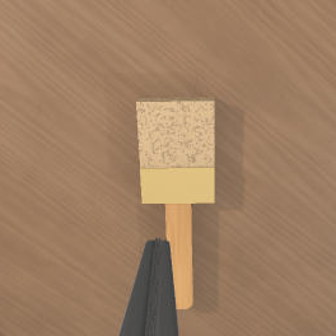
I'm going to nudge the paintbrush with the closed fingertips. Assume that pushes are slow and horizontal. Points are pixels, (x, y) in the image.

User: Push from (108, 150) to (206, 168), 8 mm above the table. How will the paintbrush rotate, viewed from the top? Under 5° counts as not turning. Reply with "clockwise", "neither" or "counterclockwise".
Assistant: clockwise

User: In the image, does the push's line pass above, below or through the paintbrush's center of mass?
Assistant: Above it

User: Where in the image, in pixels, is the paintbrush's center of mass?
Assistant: (178, 190)

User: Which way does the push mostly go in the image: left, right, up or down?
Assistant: right
